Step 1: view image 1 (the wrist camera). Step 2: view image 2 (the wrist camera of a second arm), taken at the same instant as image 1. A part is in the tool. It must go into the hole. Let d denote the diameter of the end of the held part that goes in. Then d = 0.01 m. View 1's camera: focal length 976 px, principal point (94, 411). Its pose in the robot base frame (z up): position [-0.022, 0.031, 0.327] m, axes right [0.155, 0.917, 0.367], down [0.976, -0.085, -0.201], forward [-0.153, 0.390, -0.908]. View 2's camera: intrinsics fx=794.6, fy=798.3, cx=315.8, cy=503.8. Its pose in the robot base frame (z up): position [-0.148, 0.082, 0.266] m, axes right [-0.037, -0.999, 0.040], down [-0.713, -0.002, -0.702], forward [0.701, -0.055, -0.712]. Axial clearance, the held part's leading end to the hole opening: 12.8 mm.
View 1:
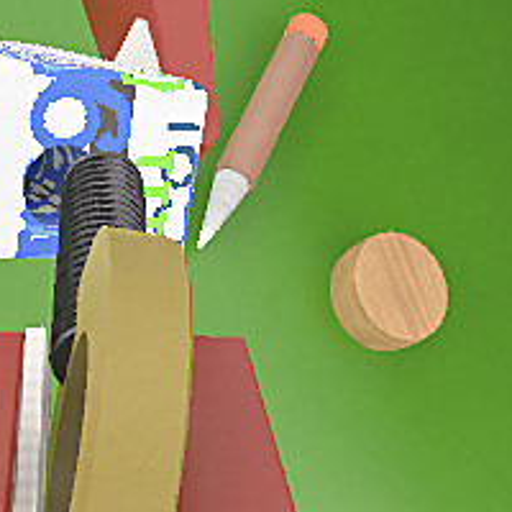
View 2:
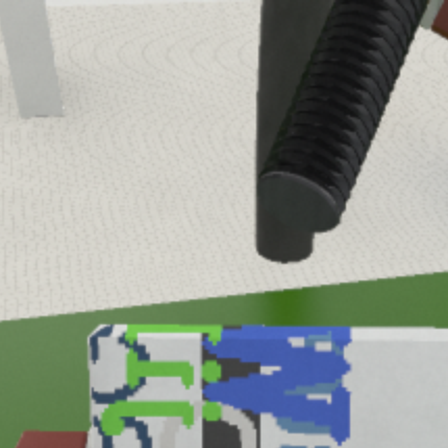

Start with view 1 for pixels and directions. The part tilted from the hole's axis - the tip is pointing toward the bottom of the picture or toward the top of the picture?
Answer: up
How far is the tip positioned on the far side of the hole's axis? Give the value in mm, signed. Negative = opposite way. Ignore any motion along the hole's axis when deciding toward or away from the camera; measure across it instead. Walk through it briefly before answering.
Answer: View 1: tip at (103, 186), hole at (63, 187)
View 2: tip at (296, 206), hole at (294, 330)
Let g be the gap along the axis, d the offset away from view 1's camera, and s the offset downward in view 1
s ≈ -2.4 mm
In view 1 it looks 4.1 mm out along the axis: 0.41 g + 0.91 d + 0.02 s = 4.1
In view 2 it looks 12.9 mm out along the axis: 1.0 g - 0.01 d - 0.03 s = 12.9
Solving: g = 12.8 mm, d = -1.2 mm
Answer: -1.2
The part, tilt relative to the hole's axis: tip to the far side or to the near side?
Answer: far side
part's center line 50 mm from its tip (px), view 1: (98, 499)
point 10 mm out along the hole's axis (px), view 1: (93, 203)
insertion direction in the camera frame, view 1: [-0.39, -0.39, 0.83]
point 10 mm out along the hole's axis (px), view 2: (295, 238)
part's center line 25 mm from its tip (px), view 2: (374, 18)
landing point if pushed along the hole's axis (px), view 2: (296, 329)
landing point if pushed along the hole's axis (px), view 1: (64, 166)
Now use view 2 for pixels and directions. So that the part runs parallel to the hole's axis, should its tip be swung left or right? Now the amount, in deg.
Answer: right, 20 deg
